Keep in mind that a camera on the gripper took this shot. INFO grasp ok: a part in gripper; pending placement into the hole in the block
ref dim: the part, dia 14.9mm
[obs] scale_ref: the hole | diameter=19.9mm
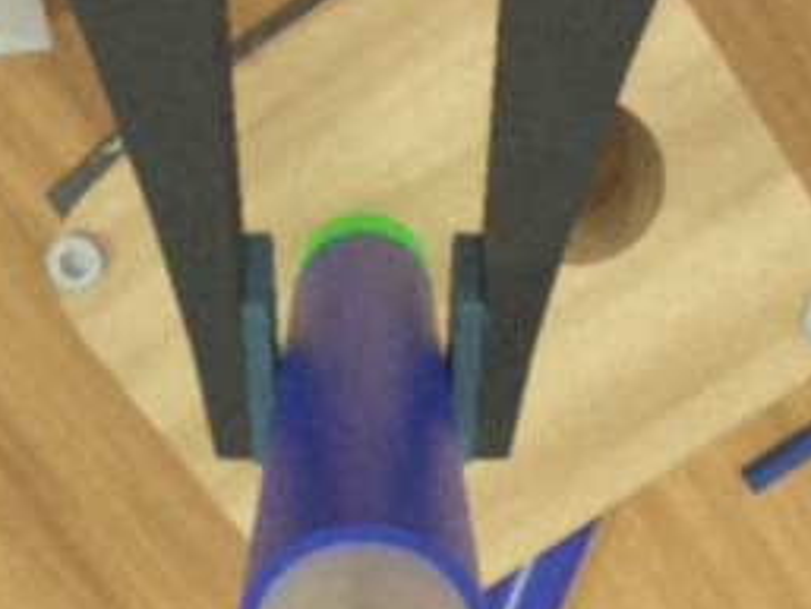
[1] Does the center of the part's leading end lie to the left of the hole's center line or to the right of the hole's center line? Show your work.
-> Leading end at (362, 274), hole at (578, 180)
Gap along the axis ≈ 1.1 mm
Pushed straight in, it lands at (362, 272)
Its miss has a component of 214.0 px left
Scale that way ≈ 8.93 px/mm
Offset = 214.0 / 8.93 = 24.0 mm
=> left

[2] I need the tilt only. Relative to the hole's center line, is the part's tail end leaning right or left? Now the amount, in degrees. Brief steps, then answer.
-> Leading end at (362, 274)
50 mm back along its center line: (362, 420)
If it were straight, that would be at (362, 420)
The difference has a component of 0.0 px left
At about 12.29 px/mm, that's 0.0 / 12.29 = 0.0 mm
Its tail end leans asin(0.0 / 50) = 0° that way
=> 0°

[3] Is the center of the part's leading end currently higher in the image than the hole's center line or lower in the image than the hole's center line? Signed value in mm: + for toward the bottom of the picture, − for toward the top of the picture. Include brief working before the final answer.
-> Leading end at (362, 274), hole at (578, 180)
Gap along the axis ≈ 1.1 mm
Pushed straight in, it lands at (362, 272)
Its miss has a component of 94.4 px toward the bottom of the picture
Scale that way ≈ 8.66 px/mm
Offset = 94.4 / 8.66 = 10.9 mm
=> +10.9

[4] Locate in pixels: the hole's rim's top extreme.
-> (581, 93)

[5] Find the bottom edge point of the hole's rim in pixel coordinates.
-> (574, 266)

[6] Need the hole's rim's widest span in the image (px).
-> 176 px

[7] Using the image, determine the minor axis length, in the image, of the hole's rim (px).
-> 171 px

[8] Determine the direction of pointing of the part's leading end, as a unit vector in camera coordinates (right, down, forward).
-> [0.00, -0.45, 0.89]

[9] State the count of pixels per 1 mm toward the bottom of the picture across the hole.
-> 8.7

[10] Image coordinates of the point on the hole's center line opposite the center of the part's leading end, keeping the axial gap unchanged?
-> (579, 182)

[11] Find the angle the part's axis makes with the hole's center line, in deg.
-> 0°
